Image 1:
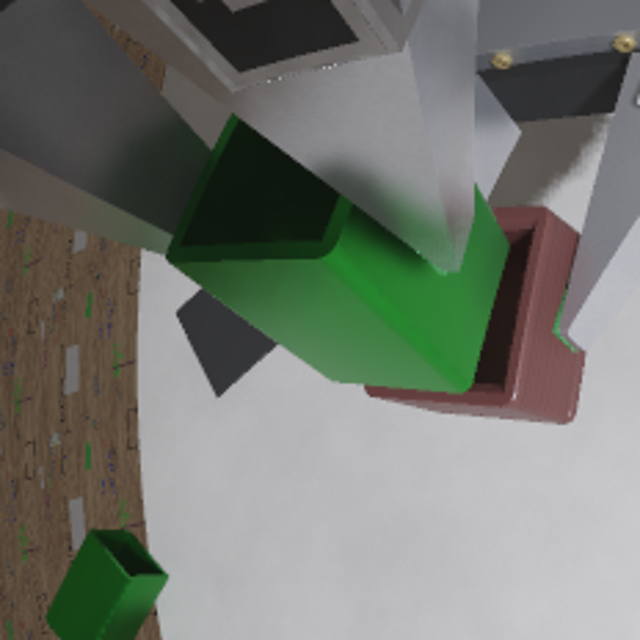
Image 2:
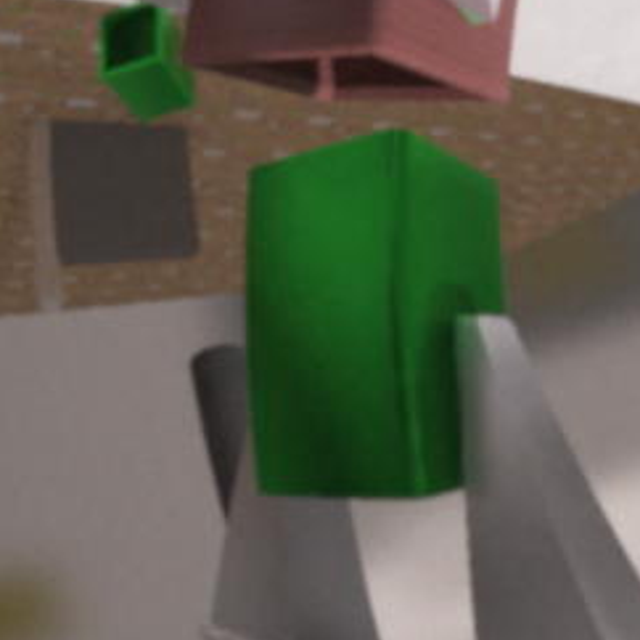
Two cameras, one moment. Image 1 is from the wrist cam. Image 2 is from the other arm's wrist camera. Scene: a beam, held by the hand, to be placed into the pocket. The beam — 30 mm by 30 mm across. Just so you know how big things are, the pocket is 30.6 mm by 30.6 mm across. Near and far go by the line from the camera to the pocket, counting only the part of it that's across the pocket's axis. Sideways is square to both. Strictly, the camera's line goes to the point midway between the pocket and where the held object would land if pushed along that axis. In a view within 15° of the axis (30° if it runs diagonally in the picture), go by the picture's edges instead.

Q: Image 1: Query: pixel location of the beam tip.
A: (415, 308)

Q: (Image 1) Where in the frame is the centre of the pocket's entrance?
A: (448, 302)

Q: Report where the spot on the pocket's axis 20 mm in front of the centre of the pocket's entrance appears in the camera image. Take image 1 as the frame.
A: (381, 272)

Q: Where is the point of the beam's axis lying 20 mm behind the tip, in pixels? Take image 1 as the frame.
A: (365, 252)

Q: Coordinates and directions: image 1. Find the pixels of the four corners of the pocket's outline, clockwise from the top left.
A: (408, 233), (527, 225), (497, 383), (378, 375)

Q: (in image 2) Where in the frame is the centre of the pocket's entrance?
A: (346, 82)

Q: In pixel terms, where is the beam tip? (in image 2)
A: (376, 176)

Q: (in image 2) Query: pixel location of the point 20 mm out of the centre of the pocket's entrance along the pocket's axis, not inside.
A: (334, 216)

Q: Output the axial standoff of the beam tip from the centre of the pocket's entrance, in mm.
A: 14

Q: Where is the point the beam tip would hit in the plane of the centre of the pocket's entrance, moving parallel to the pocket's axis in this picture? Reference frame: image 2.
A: (384, 87)

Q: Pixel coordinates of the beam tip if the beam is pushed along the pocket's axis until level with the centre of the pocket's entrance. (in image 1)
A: (459, 326)

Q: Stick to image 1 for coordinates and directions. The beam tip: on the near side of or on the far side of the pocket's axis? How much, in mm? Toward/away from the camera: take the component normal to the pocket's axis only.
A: 5 mm to the near side

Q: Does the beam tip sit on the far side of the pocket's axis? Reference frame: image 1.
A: No

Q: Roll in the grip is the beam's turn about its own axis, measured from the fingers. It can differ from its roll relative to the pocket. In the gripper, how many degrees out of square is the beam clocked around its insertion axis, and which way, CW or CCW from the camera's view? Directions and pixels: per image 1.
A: 2° CW

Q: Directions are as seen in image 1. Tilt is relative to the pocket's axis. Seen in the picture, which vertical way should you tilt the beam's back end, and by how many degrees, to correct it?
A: Down, 14°

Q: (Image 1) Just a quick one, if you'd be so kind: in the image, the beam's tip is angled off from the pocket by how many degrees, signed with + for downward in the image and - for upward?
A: +14°

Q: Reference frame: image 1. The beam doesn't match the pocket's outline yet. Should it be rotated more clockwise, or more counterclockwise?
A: It should be rotated more clockwise.

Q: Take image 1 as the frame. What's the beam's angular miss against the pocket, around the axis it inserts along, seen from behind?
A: 2 degrees counterclockwise

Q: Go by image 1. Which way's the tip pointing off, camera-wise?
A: Away from the camera.

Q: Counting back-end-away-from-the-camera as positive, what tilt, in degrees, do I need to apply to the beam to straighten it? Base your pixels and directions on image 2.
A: 17 degrees

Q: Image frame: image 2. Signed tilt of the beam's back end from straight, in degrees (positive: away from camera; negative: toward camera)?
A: -17°

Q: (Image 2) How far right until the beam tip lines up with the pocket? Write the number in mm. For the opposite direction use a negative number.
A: -6

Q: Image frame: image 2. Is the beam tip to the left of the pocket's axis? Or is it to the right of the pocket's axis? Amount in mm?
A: 6 mm right
